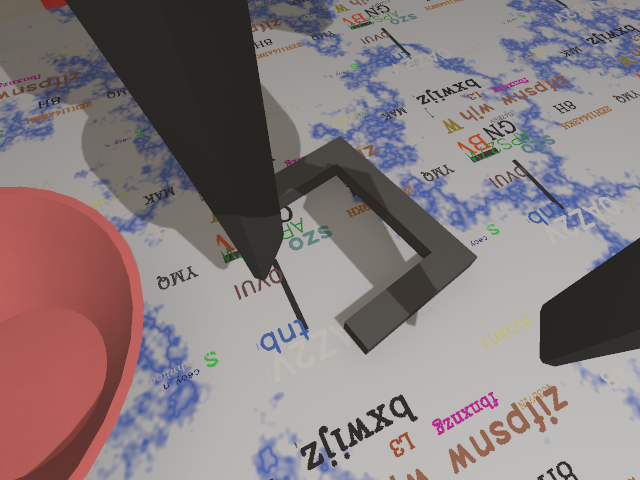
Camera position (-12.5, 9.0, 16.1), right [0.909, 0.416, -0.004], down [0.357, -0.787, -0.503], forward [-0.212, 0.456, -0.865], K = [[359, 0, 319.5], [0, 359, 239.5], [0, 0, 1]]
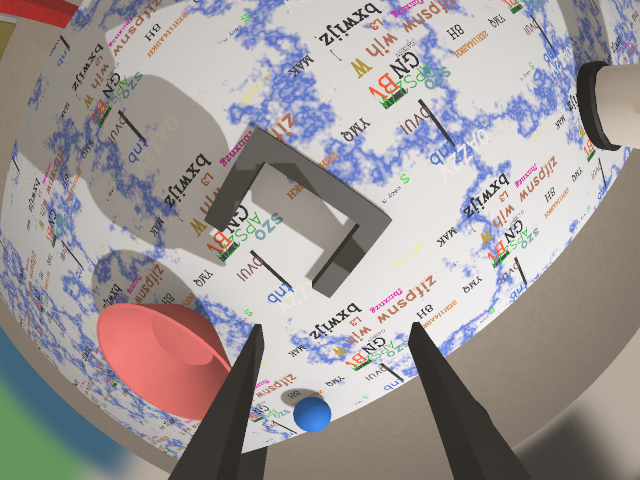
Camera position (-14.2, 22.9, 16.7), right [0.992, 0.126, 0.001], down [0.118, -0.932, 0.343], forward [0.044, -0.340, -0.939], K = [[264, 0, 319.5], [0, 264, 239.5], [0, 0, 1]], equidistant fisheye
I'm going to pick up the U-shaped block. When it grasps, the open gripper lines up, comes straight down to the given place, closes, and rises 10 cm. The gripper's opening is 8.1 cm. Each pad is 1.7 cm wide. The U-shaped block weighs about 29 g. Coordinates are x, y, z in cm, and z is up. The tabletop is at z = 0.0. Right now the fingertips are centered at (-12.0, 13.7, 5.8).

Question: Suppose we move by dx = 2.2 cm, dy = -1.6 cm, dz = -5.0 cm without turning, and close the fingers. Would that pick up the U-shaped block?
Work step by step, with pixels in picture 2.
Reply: Open fingertips: (304, 310) and (411, 308)
Their height above the table: 0.8 cm
Way in: clear.
Between the pads: nothing. They close 0.4 cm to the side of it.
Answer: No

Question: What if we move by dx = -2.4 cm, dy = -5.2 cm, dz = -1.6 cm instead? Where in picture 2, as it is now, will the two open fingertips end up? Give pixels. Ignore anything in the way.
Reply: (234, 368) and (348, 372)

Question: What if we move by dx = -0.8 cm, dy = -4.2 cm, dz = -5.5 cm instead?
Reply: (265, 328) and (366, 329)

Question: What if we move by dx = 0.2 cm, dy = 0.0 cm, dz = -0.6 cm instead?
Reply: (268, 328) and (409, 325)

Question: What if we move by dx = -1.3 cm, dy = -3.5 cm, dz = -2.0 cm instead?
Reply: (248, 350) and (368, 351)

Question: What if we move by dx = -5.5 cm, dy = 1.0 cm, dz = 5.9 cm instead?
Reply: (112, 378) and (309, 412)

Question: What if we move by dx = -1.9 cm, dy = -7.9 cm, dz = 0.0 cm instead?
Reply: (239, 407) and (350, 411)

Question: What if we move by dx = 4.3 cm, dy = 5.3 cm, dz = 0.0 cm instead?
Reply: (361, 255) and (504, 253)

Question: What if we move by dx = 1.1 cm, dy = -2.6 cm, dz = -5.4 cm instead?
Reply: (289, 316) and (394, 314)
